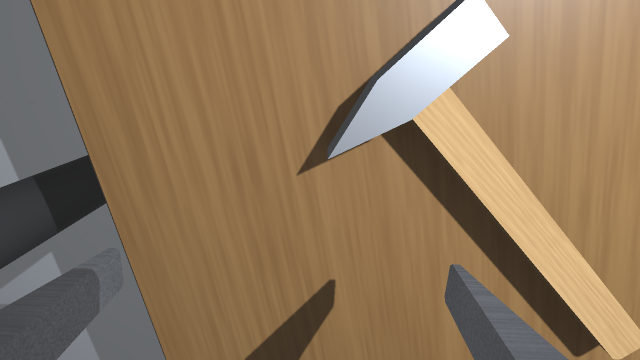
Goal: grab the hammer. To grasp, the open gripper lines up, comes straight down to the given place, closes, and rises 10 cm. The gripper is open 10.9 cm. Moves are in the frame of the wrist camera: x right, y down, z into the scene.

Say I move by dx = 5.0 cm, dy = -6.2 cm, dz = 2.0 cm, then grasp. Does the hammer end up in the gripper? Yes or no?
Yes
